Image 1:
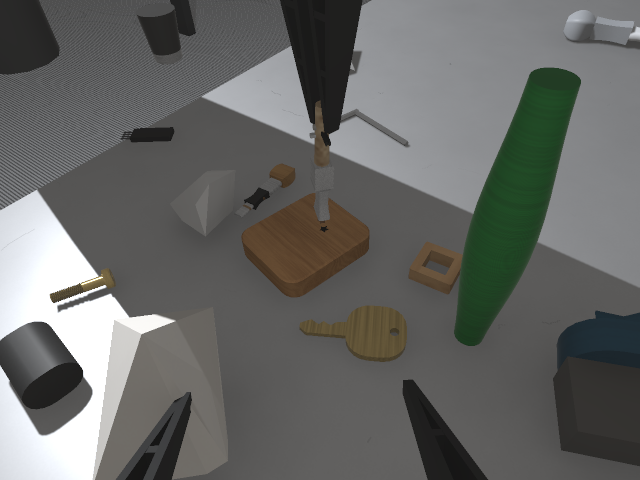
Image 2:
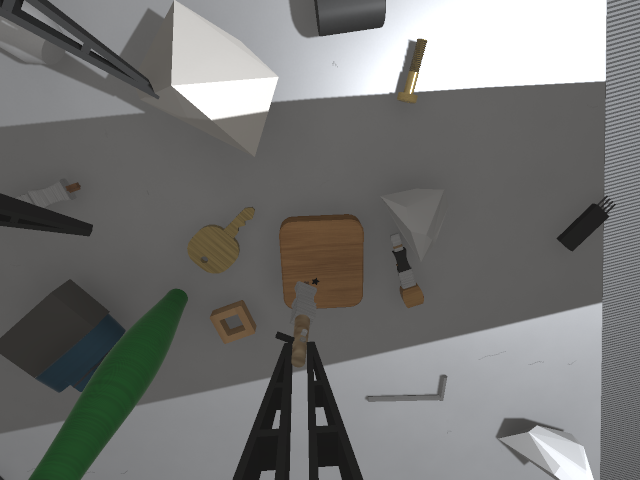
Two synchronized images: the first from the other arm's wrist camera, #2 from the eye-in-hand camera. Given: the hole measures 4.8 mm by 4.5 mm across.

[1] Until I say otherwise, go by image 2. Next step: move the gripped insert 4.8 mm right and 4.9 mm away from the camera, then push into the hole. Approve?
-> Not yet. Swing the gripped insert's tail end 3° right, pivoting on its tip. Turn it 26° counterclockwise, as seen from its tail end. Then make that move, and push it straight in.
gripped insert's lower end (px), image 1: (321, 221)
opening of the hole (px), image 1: (324, 229)
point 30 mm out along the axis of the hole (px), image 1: (321, 179)
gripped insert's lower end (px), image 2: (306, 283)
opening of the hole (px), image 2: (315, 281)
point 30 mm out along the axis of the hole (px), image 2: (317, 310)
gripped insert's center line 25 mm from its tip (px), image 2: (303, 309)
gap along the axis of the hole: 11.7 mm
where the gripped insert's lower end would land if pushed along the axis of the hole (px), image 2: (306, 273)
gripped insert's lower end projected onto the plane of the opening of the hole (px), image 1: (322, 239)

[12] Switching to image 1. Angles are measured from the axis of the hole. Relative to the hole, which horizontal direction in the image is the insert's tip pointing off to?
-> Left

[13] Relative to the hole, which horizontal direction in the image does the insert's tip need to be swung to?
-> Right
